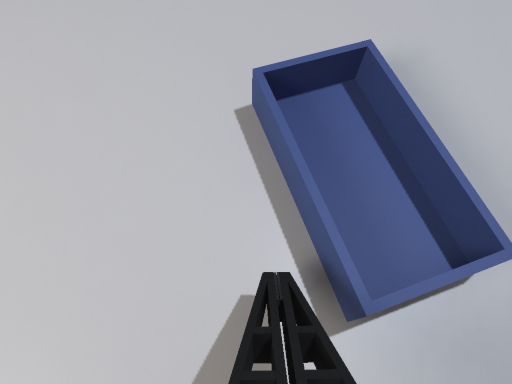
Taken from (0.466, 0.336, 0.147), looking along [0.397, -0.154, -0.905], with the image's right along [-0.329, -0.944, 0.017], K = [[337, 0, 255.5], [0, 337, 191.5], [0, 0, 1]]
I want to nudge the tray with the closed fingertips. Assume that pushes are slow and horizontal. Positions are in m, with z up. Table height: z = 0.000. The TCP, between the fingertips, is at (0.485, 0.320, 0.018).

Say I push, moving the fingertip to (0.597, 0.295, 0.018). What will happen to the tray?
It slides along with almost no turn.
